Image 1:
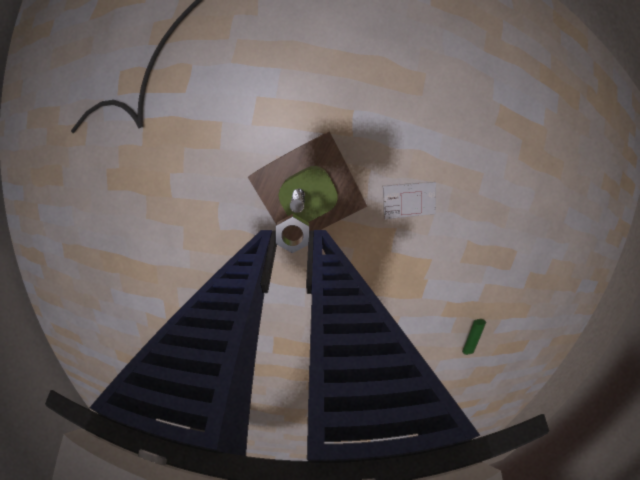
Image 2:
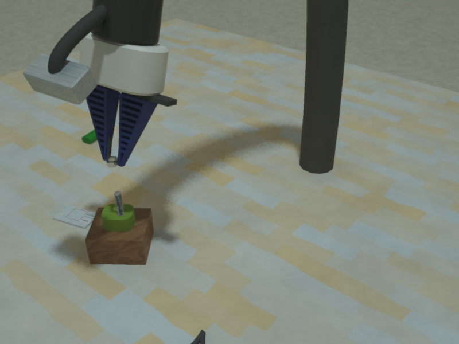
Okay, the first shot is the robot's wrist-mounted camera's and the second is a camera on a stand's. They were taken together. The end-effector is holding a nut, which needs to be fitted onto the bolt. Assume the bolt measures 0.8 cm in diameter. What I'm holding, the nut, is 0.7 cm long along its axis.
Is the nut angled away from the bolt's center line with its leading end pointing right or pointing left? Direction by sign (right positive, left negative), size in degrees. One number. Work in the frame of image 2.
4
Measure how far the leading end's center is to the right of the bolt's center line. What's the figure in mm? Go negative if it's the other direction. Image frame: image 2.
-0.1
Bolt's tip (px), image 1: (296,206)
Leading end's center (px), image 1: (293,230)
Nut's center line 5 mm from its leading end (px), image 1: (292,234)
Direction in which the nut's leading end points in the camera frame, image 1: [-0.06, -0.30, 0.95]
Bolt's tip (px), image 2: (117,192)
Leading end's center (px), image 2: (112,164)
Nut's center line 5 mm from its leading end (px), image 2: (112,160)
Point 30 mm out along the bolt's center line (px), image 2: (114,171)
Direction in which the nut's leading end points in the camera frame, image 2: [0.06, 0.80, 0.60]
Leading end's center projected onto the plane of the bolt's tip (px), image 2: (117,192)
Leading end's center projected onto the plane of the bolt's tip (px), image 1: (297,206)
